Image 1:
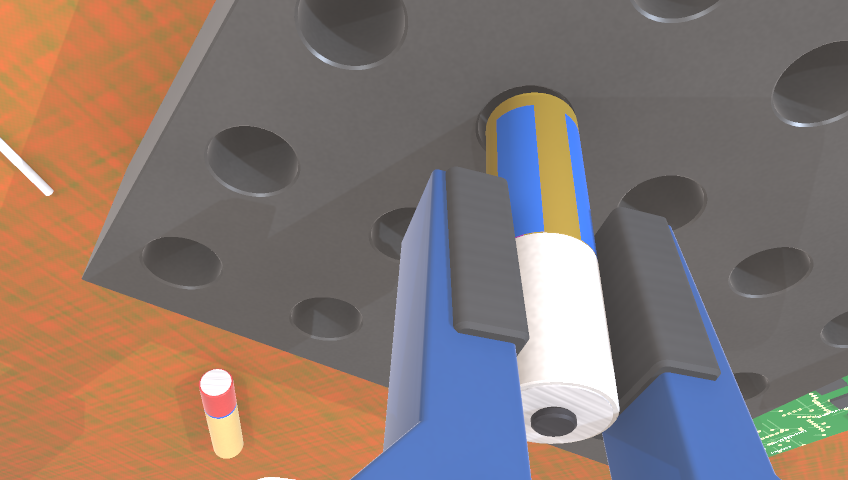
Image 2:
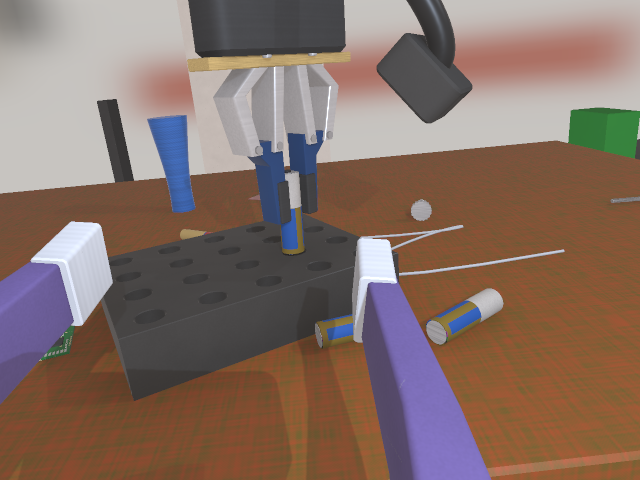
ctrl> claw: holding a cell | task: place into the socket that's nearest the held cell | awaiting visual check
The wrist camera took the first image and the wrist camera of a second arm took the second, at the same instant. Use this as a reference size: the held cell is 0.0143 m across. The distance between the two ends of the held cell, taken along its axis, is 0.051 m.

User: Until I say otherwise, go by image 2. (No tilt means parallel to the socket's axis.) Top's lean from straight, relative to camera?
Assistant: 3° away from the camera.
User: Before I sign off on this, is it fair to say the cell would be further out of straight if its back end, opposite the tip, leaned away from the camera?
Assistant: Yes
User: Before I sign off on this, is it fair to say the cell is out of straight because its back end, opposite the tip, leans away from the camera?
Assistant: Yes
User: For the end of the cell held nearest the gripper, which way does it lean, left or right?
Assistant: right
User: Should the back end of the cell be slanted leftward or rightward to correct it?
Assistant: It should be slanted leftward.
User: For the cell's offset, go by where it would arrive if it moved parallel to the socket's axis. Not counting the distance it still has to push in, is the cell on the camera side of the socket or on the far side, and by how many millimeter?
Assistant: On the camera side, 1 mm.
